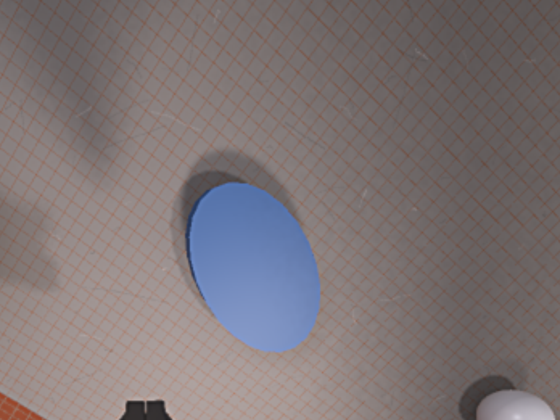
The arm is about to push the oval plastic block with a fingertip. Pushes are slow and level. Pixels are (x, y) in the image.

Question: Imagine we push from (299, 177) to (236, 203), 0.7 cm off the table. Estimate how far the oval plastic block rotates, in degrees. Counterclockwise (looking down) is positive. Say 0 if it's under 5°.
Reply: 24

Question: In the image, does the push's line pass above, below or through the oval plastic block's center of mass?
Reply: Above it

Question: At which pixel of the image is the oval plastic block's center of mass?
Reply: (251, 270)
